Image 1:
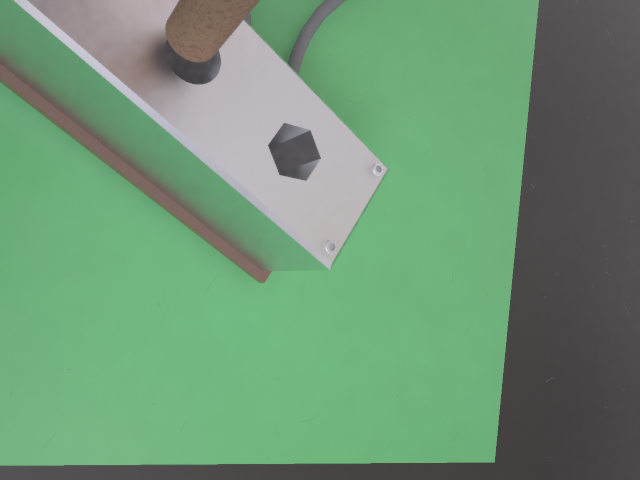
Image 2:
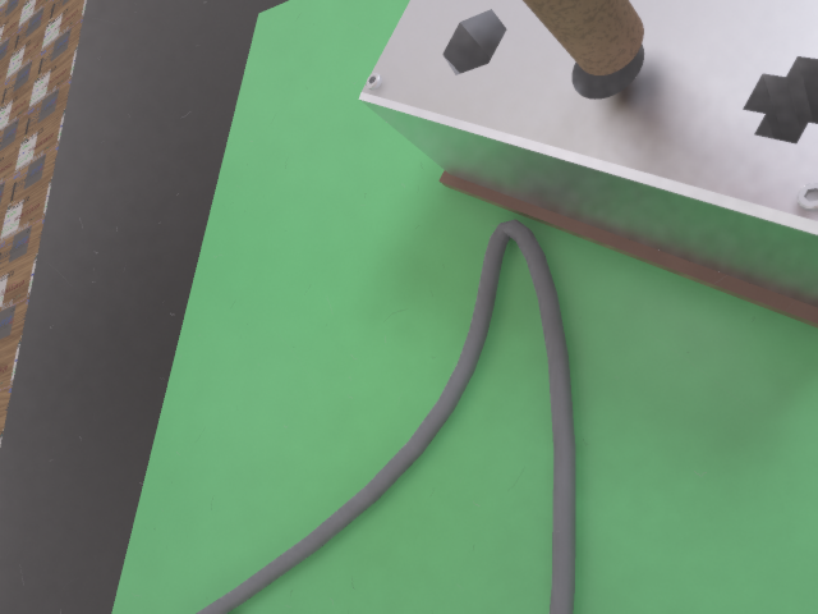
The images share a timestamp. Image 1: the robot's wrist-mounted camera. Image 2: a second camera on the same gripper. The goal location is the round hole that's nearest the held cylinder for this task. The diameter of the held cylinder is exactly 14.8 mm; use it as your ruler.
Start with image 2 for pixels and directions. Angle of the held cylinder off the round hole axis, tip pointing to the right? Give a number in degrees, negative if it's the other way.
3.4

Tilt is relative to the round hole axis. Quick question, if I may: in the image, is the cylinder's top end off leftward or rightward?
It is off 3.4° leftward.

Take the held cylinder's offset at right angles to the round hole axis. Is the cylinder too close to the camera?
Yes.

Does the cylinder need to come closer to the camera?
No.

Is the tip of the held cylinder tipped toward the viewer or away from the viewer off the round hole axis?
away
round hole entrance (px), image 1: x=193, y=55
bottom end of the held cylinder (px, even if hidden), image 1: x=190, y=39
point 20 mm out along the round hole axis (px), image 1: x=219, y=28
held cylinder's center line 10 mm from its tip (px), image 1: x=203, y=20
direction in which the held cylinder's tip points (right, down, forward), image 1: [-0.56, 0.17, 0.81]
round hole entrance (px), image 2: x=607, y=65
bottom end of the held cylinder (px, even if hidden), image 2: x=611, y=45
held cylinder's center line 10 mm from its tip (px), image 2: x=593, y=21
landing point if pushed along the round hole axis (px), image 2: x=622, y=64
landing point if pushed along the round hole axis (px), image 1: x=182, y=48

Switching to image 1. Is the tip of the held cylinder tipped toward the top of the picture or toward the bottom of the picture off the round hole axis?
down

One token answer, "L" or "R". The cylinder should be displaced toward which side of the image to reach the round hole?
R

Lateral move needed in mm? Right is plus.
3.5 mm
